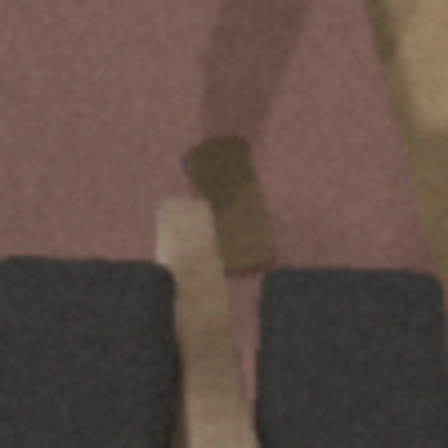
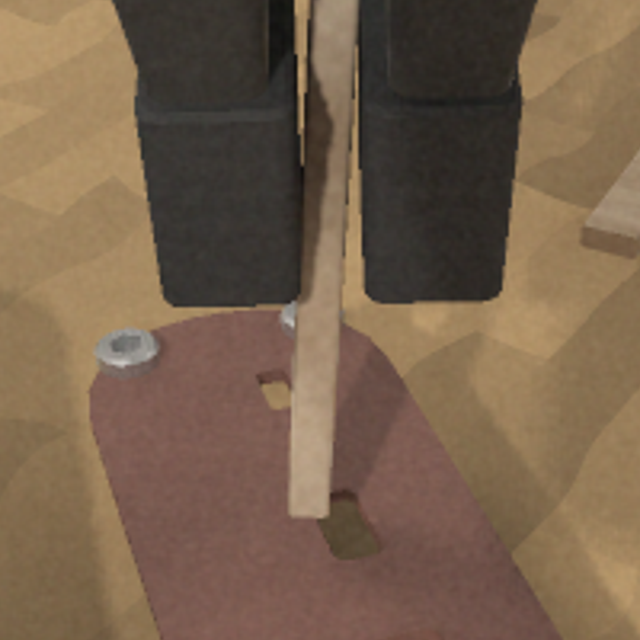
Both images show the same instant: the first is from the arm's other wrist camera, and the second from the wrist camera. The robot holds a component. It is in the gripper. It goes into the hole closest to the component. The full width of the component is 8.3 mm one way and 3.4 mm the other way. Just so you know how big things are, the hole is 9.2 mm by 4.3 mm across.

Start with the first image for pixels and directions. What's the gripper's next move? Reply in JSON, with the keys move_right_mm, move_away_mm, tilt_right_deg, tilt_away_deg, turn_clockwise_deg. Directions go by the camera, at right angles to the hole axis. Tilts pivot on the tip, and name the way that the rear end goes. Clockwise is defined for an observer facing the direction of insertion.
{"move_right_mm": 3.0, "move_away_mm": -2.1, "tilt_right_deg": -4, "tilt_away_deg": 0, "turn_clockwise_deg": -17}
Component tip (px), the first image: (182, 261)
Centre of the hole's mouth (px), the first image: (231, 207)
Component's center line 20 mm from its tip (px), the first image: (197, 359)
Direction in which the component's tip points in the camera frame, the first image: [-0.06, -0.14, 0.99]
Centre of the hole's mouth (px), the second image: (345, 522)
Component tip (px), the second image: (308, 485)
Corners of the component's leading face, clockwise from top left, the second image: (289, 454), (328, 455), (329, 518), (288, 516)
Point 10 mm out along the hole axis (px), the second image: (344, 432)
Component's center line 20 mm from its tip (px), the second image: (318, 285)
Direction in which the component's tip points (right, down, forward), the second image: [-0.05, 0.85, 0.52]
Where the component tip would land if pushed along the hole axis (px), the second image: (310, 538)
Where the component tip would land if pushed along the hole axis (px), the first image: (184, 235)
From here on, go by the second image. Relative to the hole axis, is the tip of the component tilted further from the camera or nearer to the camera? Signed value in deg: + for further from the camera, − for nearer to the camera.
0
